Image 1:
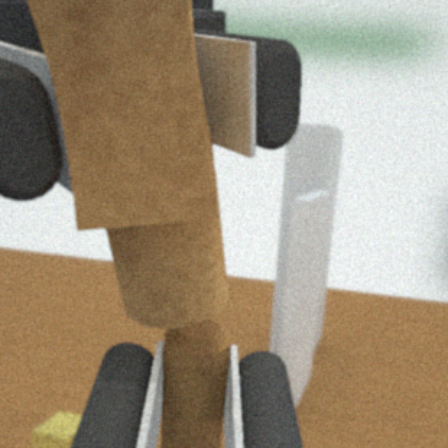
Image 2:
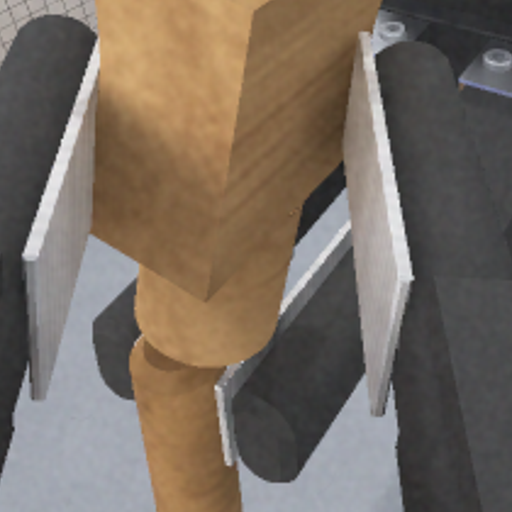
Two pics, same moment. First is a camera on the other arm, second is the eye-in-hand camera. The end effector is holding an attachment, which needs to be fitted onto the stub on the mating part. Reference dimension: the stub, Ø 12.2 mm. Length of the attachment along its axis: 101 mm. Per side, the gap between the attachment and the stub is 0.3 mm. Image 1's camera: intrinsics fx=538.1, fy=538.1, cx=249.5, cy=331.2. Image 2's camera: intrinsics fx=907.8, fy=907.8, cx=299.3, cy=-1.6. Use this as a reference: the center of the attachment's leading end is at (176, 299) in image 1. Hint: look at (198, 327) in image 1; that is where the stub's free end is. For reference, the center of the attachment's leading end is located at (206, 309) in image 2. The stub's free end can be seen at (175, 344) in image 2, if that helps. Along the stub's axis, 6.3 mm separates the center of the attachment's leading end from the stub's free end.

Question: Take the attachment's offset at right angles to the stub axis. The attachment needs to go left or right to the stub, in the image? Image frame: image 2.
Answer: Left
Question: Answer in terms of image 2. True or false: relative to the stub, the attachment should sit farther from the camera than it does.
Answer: True
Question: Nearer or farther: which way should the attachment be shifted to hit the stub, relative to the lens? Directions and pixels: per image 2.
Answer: Farther
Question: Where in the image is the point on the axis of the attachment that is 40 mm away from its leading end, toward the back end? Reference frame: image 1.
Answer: (131, 32)
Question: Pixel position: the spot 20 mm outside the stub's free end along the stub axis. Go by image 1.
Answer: (206, 219)
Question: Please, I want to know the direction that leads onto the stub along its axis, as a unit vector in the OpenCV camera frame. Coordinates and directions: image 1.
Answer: [-0.10, 0.87, 0.47]
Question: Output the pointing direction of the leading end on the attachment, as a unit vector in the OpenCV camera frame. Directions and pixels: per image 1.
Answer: [0.06, 0.81, 0.58]
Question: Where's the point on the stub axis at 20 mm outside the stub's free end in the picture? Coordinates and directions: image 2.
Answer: (156, 224)
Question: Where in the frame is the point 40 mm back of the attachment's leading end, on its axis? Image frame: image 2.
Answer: (252, 33)
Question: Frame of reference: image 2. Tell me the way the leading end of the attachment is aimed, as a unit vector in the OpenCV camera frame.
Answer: [-0.16, 0.87, 0.47]
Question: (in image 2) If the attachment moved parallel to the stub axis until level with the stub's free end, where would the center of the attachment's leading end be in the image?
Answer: (211, 344)
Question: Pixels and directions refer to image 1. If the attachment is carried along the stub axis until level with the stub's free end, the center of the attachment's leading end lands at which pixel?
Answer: (175, 332)
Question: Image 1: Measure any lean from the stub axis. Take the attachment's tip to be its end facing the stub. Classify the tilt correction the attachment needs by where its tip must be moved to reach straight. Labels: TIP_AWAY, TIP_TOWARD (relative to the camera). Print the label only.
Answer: TIP_TOWARD
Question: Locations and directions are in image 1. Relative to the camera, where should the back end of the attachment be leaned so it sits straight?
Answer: Away from the camera
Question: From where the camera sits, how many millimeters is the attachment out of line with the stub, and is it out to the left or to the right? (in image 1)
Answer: 4.1 mm, to the left
